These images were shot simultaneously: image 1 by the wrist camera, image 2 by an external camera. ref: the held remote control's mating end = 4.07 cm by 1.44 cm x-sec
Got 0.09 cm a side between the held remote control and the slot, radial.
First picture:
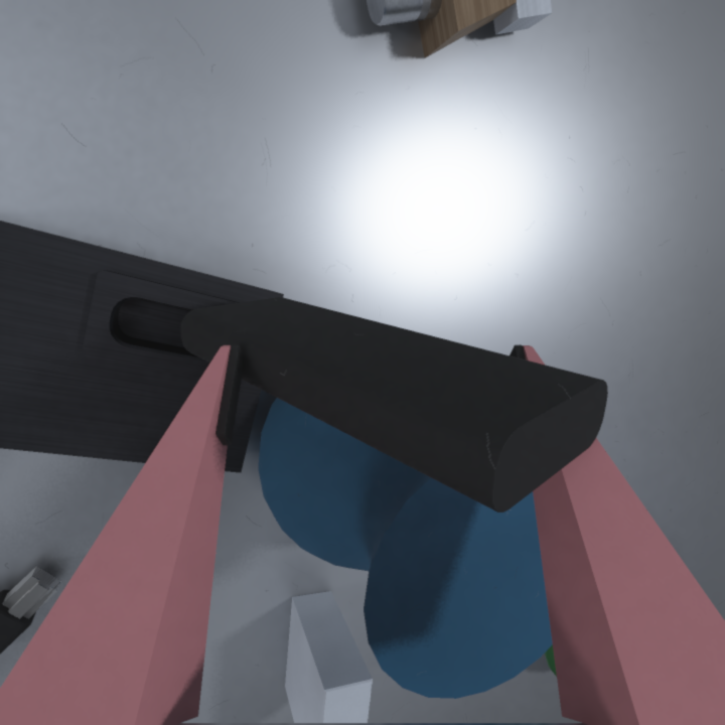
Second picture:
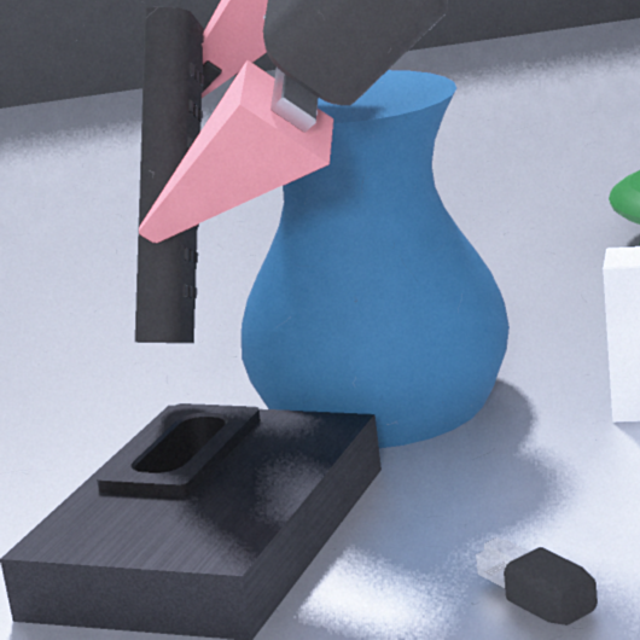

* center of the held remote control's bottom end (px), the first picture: (241, 324)
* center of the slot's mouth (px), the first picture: (177, 331)
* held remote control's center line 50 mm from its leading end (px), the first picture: (341, 360)
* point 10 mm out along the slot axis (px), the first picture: (177, 335)
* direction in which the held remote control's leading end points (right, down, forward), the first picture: [-0.68, -0.24, 0.69]
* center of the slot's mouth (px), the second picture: (180, 441)
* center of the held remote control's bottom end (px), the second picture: (165, 343)
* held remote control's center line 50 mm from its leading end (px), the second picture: (170, 191)
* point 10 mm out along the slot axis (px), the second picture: (176, 413)
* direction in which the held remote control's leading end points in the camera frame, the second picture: [-0.02, 1.00, -0.04]
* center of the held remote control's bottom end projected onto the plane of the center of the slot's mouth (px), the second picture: (177, 417)
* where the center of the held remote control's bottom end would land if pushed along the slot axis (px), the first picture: (232, 315)

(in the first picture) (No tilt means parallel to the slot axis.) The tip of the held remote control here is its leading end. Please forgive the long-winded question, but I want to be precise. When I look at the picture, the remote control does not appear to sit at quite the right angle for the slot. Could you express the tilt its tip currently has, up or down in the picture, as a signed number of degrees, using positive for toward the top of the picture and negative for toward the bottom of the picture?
+5°

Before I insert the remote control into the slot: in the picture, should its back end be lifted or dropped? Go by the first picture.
Lifted

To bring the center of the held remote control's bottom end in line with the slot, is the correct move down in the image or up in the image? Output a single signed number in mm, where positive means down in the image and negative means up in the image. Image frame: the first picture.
5

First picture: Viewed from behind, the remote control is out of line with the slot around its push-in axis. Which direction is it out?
Counterclockwise

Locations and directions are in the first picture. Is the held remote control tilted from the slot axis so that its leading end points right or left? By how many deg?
left, 22°

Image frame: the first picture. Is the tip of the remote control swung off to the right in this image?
No.

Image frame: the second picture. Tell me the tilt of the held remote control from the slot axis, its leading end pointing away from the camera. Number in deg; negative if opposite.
-21

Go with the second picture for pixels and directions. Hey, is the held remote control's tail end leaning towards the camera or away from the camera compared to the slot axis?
away
